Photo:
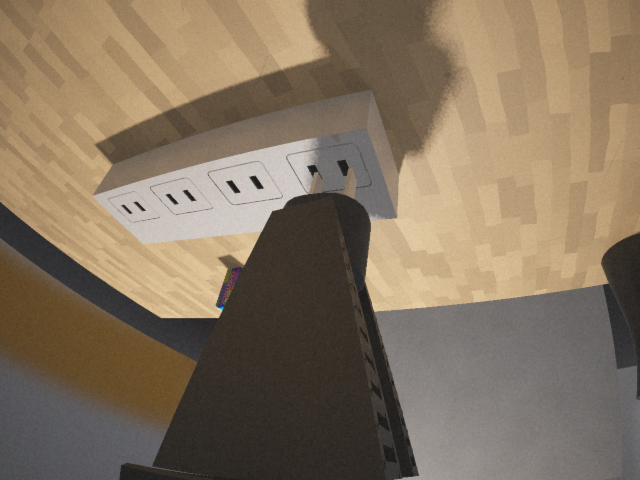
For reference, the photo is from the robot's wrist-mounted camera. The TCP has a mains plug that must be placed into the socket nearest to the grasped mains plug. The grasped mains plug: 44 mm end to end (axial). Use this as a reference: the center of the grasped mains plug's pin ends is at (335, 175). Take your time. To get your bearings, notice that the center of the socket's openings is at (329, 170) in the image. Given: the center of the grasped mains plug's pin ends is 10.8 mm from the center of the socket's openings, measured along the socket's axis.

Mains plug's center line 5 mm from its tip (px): (333, 185)
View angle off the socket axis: 45°
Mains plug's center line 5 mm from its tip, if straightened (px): (333, 185)
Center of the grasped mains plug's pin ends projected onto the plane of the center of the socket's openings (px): (339, 156)

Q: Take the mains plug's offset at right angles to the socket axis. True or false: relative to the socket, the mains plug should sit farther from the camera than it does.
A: True

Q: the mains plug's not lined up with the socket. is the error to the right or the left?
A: to the right

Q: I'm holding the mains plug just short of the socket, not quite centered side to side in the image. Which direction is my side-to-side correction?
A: Leftward.

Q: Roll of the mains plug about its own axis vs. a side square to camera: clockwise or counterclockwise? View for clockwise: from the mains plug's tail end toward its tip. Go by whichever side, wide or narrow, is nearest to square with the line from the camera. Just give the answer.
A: Counterclockwise

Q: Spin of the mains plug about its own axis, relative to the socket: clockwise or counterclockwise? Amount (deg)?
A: Clockwise, 2°

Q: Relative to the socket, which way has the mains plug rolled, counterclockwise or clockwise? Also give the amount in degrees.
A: Clockwise, 2°

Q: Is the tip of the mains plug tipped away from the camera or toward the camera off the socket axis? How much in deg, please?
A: 0°
